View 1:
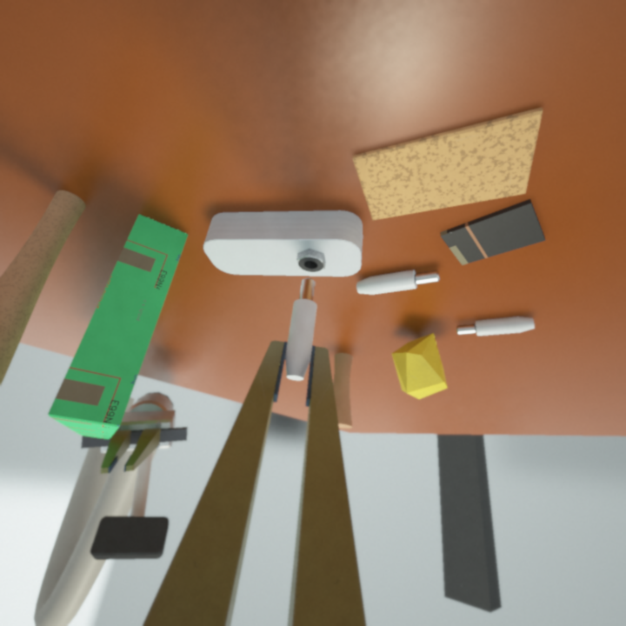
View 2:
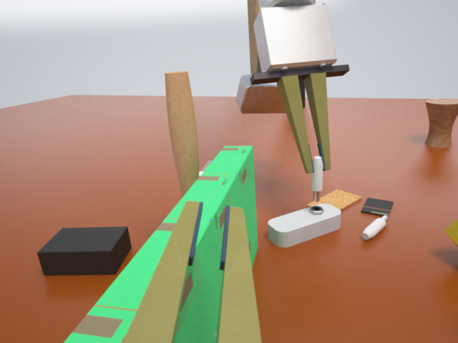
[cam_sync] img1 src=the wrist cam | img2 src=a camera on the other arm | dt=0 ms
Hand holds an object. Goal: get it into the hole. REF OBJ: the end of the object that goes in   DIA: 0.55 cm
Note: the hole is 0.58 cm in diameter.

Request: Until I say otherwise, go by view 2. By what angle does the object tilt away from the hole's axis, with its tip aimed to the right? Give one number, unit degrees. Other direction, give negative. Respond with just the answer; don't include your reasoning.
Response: 0

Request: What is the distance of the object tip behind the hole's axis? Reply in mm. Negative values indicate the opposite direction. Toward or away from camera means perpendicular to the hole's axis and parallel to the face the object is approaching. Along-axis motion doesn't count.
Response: -0.1
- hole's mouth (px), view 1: [310, 264]
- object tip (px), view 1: [308, 280]
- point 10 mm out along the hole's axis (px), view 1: [307, 285]
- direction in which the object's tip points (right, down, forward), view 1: [0.11, -0.89, 0.44]
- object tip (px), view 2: [316, 200]
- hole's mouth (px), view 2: [316, 208]
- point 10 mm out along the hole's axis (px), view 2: [316, 198]
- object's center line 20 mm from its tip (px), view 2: [317, 179]
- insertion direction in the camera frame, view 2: [0.07, 0.93, 0.35]
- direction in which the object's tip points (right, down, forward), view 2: [0.07, 0.93, 0.35]
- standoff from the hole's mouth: 7.5 mm
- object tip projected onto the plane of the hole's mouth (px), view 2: [316, 208]
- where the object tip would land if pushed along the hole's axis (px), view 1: [310, 265]

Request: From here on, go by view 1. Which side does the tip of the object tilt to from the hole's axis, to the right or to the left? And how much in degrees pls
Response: 0°
